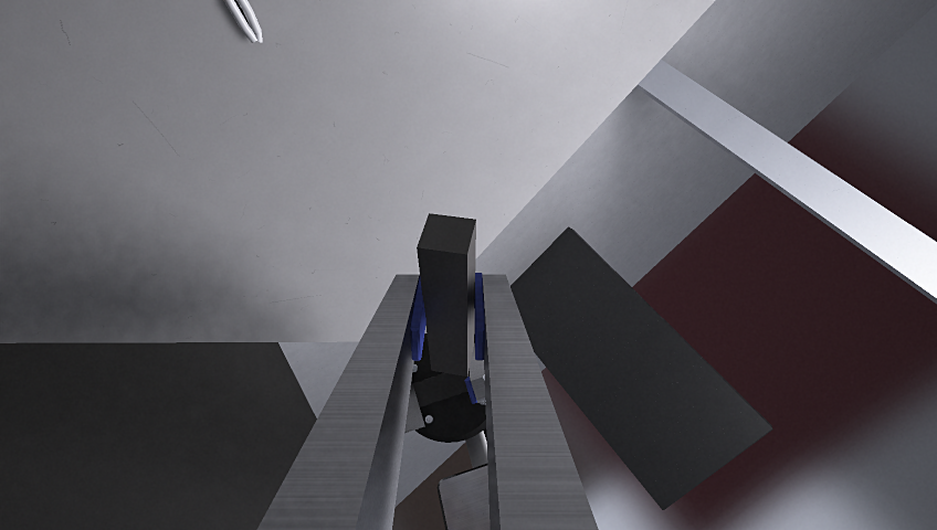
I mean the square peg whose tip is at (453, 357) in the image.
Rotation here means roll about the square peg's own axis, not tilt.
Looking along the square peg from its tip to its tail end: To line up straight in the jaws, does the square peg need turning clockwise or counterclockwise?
Clockwise
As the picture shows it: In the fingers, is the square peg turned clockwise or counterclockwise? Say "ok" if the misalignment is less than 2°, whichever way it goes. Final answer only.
Clockwise
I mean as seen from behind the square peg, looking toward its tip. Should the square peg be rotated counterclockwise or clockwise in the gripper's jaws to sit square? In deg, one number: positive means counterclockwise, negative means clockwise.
10
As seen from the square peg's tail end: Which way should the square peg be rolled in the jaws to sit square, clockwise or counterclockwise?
Counterclockwise
